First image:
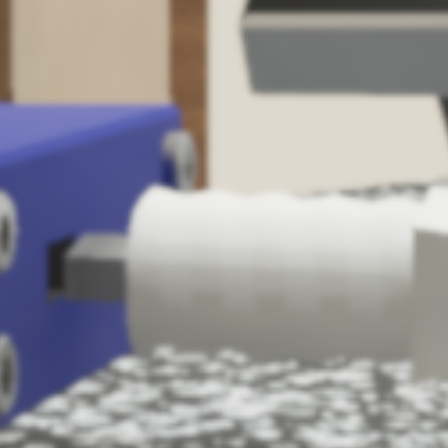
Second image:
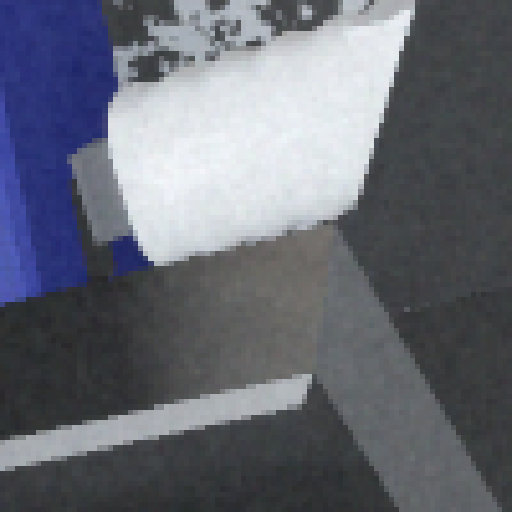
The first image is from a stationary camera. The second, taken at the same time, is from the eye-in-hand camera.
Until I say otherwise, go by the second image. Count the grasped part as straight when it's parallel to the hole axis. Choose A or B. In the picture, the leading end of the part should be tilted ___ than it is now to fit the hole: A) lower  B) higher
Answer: B
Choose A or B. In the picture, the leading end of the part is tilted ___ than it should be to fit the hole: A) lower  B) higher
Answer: A
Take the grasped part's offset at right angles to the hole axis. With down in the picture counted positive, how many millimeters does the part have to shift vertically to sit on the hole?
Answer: 2.8 mm
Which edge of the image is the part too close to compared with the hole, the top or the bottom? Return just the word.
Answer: top
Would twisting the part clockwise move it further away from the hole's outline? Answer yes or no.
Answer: No
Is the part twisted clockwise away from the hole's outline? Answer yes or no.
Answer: No
